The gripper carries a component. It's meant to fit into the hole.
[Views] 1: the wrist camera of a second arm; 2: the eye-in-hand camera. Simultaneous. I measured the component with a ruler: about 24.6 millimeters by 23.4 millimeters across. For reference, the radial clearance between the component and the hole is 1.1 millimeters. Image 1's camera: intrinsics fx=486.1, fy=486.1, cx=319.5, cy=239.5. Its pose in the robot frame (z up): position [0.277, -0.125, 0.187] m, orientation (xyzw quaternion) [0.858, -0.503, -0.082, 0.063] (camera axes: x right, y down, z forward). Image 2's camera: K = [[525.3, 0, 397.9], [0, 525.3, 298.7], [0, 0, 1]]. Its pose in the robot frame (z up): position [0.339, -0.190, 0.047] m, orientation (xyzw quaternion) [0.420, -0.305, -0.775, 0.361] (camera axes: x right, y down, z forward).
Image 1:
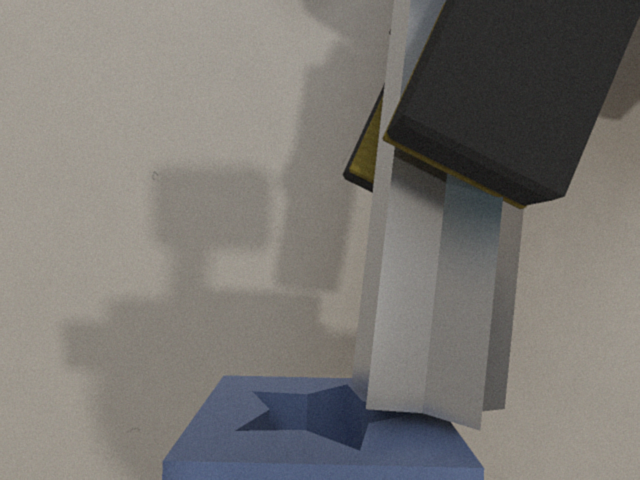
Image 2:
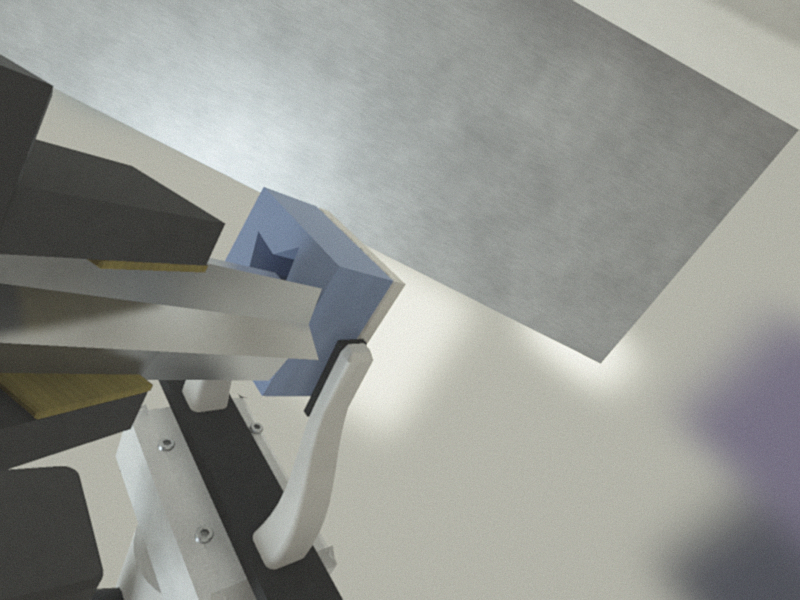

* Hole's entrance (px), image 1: (322, 410)
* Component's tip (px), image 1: (424, 400)
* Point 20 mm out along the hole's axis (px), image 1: (325, 282)
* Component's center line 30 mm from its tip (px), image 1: (444, 210)
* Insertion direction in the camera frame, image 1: [-0.02, 1.00, 0.00]
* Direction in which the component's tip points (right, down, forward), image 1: [-0.12, 0.99, -0.05]
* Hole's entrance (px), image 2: (262, 286)
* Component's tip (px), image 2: (284, 325)
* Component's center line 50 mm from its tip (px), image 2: (34, 294)
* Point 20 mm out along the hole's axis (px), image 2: (185, 270)
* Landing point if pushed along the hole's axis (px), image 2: (291, 326)
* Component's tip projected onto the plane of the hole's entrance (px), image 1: (424, 413)
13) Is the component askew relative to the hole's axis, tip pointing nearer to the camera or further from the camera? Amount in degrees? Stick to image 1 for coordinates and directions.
Nearer, 3°
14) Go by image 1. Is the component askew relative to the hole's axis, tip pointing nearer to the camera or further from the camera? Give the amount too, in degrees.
Nearer, 3°
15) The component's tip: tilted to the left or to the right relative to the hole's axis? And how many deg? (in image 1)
Left, 5°
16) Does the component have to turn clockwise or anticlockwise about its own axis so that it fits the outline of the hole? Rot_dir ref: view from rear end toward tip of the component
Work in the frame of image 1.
Clockwise
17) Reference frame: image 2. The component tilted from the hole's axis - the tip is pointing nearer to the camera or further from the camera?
Further
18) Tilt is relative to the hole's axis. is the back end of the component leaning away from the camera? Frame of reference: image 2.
no
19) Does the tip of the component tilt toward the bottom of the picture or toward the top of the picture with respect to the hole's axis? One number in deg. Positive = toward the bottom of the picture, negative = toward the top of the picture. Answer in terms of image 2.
0
